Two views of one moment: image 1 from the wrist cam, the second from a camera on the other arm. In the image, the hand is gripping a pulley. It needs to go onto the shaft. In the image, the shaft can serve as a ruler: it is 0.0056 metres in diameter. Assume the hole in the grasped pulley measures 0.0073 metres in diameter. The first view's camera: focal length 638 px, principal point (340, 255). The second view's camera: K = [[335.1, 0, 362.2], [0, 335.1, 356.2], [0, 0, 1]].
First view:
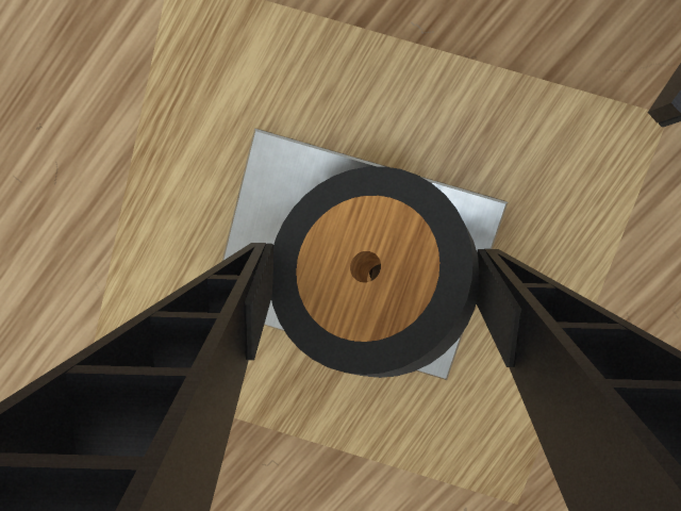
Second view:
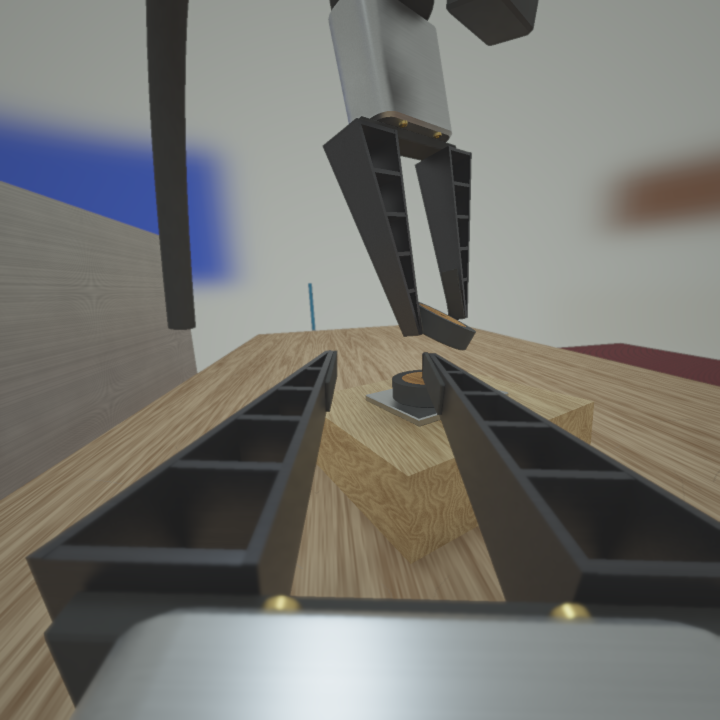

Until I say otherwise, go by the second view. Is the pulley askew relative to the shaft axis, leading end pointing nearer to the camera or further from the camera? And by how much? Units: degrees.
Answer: 1° further
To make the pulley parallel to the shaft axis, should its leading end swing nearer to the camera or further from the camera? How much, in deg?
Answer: 1° nearer
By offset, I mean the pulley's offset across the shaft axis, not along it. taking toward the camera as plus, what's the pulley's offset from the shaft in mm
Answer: +3.9 mm
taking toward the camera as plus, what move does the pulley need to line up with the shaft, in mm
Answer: -3.9 mm
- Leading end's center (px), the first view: (381, 278)
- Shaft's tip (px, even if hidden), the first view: (379, 288)
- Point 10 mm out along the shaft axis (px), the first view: (378, 298)
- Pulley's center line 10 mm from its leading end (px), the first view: (370, 270)
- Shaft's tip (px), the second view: (425, 352)
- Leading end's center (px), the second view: (432, 333)
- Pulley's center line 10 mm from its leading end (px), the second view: (439, 320)
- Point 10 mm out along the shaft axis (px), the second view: (425, 337)
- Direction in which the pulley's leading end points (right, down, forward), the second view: [-0.42, 0.86, 0.28]
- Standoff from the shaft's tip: 13.5 mm
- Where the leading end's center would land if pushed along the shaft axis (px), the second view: (432, 353)
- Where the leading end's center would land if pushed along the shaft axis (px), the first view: (382, 266)
